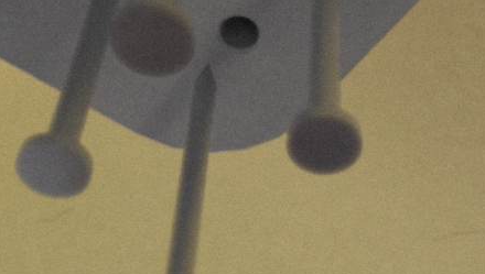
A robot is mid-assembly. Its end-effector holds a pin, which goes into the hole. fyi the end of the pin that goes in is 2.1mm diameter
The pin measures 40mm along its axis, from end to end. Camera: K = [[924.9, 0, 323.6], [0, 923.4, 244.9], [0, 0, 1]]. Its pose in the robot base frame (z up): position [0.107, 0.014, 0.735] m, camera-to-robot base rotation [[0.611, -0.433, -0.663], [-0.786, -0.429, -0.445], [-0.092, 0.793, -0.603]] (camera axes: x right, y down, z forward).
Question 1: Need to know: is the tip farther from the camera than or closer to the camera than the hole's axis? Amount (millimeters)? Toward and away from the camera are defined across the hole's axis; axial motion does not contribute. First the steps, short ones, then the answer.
Tip at (208, 64), hole at (239, 34)
Gap along the axis ≈ 0.2 mm
Pushed straight in, it lands at (208, 63)
Its miss has a component of 33.5 px farther from the camera
Scale that way ≈ 9.41 px/mm
Offset = 33.5 / 9.41 = 3.6 mm
Final answer: 3.6 mm farther

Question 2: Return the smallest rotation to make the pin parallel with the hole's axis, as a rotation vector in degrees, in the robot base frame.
[-1, 2, 0]

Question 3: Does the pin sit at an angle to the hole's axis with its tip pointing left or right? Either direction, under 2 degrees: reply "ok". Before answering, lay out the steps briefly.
Tip at (208, 64)
20 mm back along its center line: (186, 226)
If it were straight, that would be at (185, 219)
The difference has a component of 1.9 px right
At about 13.4 px/mm, that's 1.9 / 13.4 = 0.1 mm
Its back end leans asin(0.1 / 20) = 0° that way
Final answer: ok

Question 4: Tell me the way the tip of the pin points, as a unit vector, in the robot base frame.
[-0.12, 0.02, -0.99]

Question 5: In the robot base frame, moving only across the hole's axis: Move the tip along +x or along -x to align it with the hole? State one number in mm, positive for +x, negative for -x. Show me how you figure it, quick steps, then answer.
Move right ≈ 2.4 mm, along [0.46, -0.89, -0.07]
Move farther from the camera ≈ -3.6 mm, along [-0.88, -0.46, 0.13]
x: 2.4 × 0.46 + -3.6 × -0.88 = 4.3 mm
Final answer: 4.3

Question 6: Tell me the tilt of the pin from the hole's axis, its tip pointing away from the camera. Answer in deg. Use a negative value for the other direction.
-2

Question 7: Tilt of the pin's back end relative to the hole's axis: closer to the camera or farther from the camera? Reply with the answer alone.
Farther

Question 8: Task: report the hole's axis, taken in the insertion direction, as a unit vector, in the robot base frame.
[-0.15, 0.00, -0.99]

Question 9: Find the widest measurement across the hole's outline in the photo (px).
39

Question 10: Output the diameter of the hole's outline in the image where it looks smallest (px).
33

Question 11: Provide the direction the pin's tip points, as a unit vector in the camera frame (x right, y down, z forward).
[0.00, -0.74, 0.67]

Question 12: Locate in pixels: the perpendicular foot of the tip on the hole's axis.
(239, 35)
